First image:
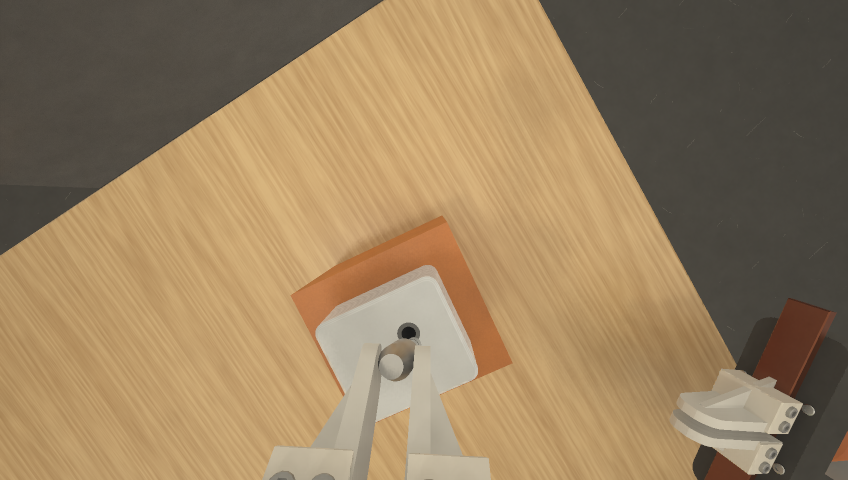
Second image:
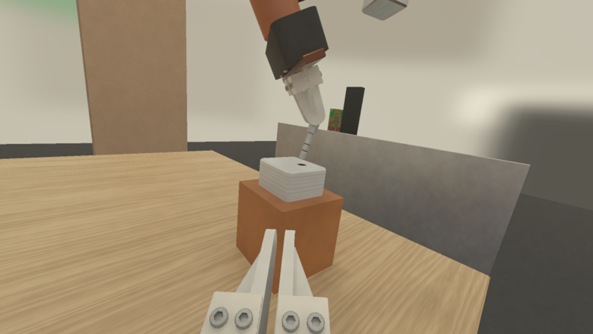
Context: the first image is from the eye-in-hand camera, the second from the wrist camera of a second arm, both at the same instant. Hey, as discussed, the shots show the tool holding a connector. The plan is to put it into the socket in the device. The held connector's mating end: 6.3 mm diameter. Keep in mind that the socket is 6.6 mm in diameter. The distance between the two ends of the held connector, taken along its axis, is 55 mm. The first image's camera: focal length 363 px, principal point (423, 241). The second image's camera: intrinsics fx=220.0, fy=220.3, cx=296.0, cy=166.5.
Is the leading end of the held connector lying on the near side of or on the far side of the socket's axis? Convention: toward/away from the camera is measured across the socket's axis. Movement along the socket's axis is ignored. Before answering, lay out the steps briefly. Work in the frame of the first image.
The first image: tip at (414, 344), socket at (408, 333)
The second image: tip at (301, 158), socket at (301, 164)
Let g be the gap along the axis, d the offset away from the first image's camera, and s the offset to the right in the first image
s ≈ 3.1 mm
In the first image it looks 4.1 mm out along the axis: 0.36 g + 0.93 d - 0.02 s = 4.1
In the second image it looks 6.4 mm out along the axis: 0.97 g - 0.03 d - 0.22 s = 6.4
Solving: g = 7.4 mm, d = 1.6 mm
Final answer: Far side
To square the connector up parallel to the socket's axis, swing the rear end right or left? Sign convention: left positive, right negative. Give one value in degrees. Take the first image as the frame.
-6
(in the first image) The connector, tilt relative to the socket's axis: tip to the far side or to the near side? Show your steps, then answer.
Tip at (414, 344)
50 mm back along its center line: (394, 363)
If it were straight, that would be at (406, 411)
The difference has a component of 41.9 px to the near side
At about 3.22 px/mm, that's 41.9 / 3.22 = 13.0 mm
Its rear end leans asin(13.0 / 50) = 15° that way, so its tip points to the far side
Final answer: Far side
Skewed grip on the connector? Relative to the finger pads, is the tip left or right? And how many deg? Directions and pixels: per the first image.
Right, 5°
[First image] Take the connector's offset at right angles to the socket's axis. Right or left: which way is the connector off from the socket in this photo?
It's off to the right.
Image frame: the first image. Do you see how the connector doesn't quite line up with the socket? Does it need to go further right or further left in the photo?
It needs to go further left.
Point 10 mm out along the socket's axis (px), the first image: (407, 342)
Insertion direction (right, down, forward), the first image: [0.02, -0.11, 0.99]
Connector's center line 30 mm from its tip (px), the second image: (311, 133)
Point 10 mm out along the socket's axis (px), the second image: (302, 156)
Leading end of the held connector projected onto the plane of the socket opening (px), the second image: (300, 165)
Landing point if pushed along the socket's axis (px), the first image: (414, 338)
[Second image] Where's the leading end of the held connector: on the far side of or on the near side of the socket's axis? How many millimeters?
Near side, 3.3 mm
